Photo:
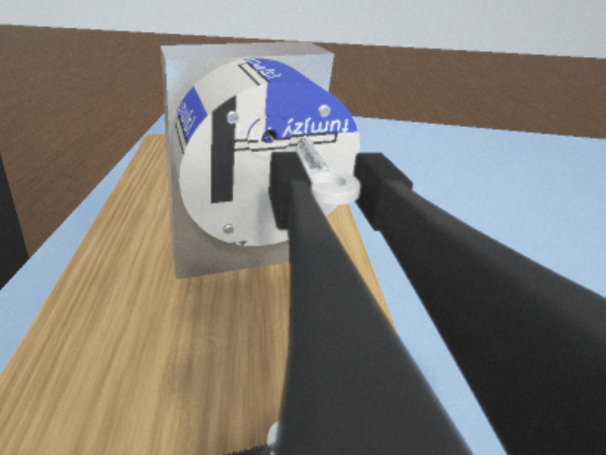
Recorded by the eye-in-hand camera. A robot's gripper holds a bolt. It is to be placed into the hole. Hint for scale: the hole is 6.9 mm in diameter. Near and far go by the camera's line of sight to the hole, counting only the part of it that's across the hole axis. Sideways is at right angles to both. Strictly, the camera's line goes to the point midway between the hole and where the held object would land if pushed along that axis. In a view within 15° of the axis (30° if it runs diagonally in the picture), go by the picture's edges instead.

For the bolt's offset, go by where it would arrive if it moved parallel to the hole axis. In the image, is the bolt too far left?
No
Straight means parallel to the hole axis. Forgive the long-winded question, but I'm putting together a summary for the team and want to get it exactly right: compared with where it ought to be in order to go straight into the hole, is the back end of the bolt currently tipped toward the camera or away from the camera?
Toward
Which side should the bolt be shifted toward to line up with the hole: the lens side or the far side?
the lens side
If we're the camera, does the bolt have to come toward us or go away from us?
toward us
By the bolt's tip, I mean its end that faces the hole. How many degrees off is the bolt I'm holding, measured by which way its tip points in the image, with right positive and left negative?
6°
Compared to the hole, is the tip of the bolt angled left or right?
Right.
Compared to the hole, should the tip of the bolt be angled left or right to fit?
Left.
